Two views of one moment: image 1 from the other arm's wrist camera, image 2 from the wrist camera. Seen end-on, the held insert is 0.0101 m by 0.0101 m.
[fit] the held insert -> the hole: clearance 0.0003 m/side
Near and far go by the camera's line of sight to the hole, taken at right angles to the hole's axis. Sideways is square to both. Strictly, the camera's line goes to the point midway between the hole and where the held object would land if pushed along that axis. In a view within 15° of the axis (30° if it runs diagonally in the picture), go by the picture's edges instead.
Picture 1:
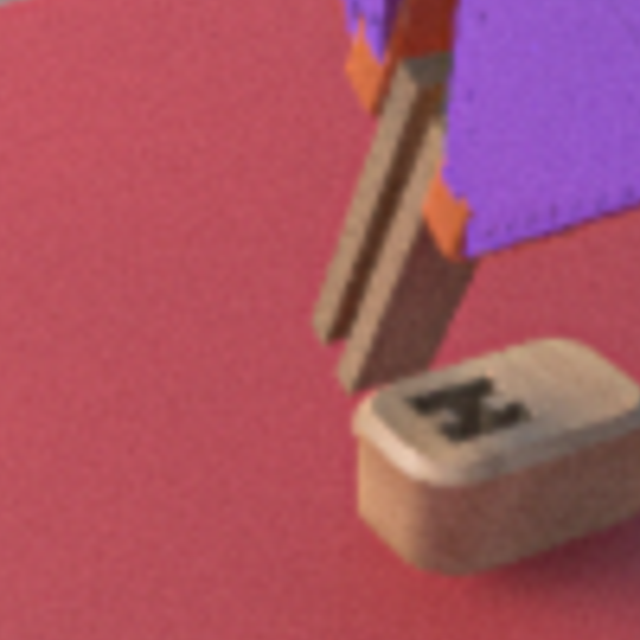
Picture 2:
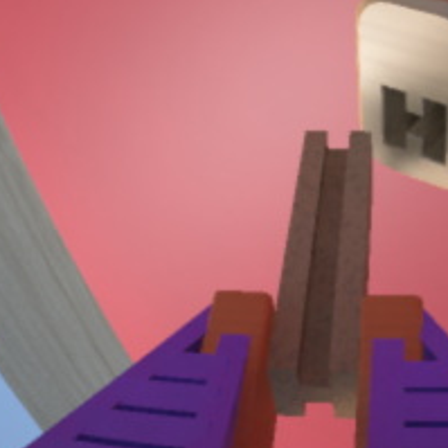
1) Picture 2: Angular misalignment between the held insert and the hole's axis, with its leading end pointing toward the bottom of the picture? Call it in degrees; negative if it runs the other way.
-25
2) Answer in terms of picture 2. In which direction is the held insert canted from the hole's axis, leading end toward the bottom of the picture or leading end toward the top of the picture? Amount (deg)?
Up, 25°
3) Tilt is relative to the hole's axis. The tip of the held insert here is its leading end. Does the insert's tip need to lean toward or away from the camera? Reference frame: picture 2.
It needs to lean toward the camera.
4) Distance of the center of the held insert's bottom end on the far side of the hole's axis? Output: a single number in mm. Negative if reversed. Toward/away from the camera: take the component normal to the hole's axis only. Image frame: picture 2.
11.8
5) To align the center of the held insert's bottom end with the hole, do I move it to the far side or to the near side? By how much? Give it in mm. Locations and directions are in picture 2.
Near side, 11.8 mm
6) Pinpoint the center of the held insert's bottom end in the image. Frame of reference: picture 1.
(370, 347)
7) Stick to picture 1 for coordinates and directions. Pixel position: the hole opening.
(470, 408)
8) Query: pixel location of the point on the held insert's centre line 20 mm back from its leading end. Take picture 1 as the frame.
(411, 244)
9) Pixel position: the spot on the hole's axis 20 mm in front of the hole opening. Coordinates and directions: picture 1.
(472, 246)
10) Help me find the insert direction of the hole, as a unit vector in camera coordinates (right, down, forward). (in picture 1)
[-0.02, 0.82, 0.57]
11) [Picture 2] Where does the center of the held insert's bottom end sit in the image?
(340, 156)
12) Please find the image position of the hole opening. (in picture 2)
(413, 125)
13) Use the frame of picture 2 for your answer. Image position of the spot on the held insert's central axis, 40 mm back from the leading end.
(318, 369)
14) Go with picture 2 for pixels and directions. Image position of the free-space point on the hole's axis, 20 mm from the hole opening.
(337, 202)
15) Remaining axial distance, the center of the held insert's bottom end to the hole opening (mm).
4.7 mm
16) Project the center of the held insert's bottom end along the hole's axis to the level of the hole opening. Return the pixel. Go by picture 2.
(356, 141)
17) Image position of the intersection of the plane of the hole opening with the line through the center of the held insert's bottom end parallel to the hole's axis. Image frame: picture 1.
(371, 383)
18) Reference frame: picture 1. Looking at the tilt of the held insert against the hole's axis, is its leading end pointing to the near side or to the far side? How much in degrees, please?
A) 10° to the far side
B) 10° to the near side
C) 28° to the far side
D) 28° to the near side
C
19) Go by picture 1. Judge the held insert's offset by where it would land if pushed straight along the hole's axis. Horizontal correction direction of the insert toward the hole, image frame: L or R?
R
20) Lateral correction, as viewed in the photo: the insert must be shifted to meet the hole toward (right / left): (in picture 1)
Right
